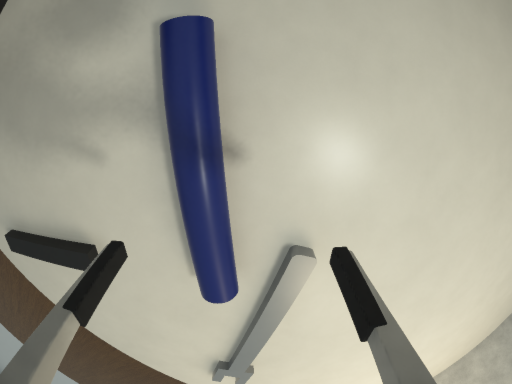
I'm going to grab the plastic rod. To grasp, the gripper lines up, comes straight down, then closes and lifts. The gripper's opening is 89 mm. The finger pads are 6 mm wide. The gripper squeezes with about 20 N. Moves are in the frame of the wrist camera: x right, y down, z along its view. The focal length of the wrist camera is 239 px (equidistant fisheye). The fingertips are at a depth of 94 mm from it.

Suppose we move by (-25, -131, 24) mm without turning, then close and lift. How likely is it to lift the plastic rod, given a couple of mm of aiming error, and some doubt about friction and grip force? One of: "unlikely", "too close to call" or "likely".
too close to call

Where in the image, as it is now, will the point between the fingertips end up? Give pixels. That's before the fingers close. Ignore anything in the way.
(195, 22)

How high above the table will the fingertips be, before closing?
15 mm

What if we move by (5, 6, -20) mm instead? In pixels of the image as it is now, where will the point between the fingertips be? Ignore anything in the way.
(231, 290)

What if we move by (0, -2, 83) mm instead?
(238, 224)

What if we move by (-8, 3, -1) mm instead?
(203, 262)

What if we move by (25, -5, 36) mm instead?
(277, 230)
